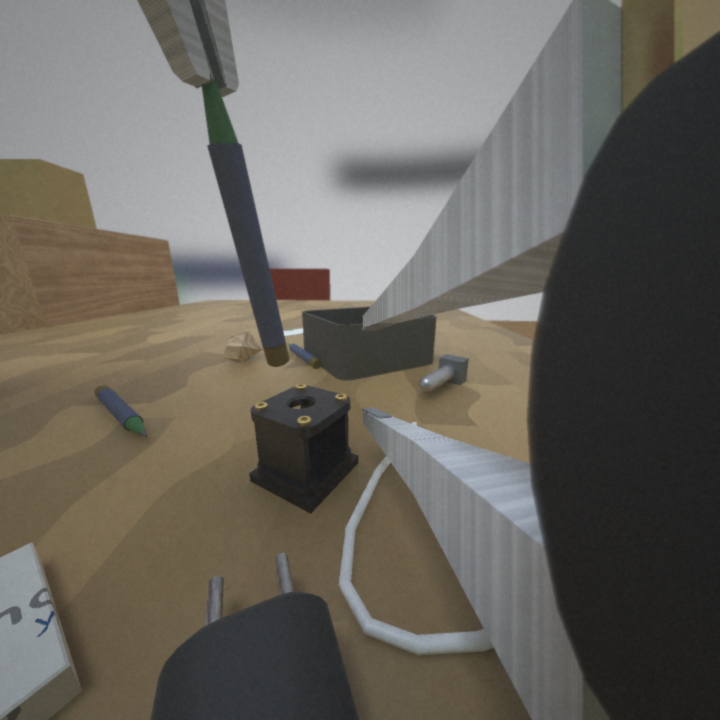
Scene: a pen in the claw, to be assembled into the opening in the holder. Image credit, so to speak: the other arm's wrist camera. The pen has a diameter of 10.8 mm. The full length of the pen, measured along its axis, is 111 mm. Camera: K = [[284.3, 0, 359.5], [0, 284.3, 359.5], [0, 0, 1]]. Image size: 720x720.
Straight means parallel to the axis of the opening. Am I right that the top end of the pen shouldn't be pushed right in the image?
No

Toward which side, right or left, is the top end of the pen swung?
left

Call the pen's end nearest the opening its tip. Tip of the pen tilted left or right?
Right

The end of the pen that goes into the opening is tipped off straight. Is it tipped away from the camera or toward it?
away

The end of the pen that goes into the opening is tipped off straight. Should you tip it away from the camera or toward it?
toward

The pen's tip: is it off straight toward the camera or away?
Away, by 13°.

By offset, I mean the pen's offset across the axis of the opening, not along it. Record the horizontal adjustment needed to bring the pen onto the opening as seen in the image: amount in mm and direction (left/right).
9.4 mm right

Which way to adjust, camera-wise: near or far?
Near.

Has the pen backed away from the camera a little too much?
Yes

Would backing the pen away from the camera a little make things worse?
Yes
